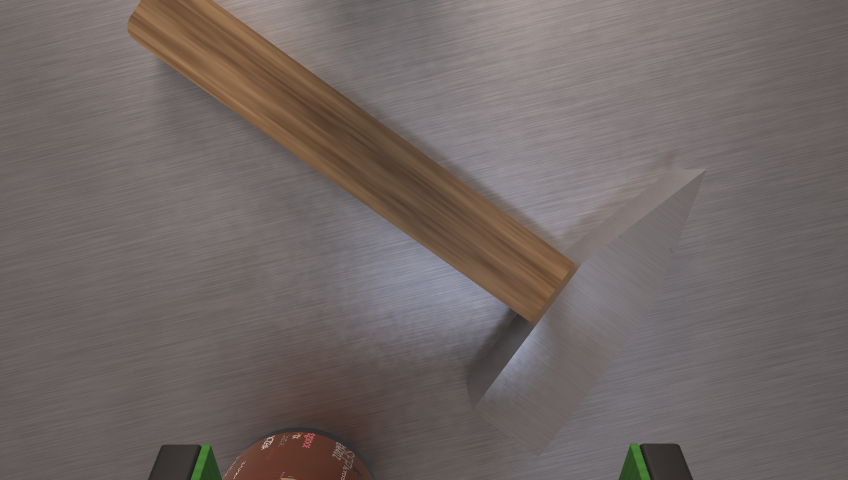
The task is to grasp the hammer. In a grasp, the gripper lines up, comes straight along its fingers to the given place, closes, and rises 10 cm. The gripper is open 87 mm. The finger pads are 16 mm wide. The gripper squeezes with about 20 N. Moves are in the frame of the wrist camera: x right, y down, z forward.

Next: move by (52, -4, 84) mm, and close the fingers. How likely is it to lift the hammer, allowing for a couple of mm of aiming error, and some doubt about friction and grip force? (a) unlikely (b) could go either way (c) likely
a
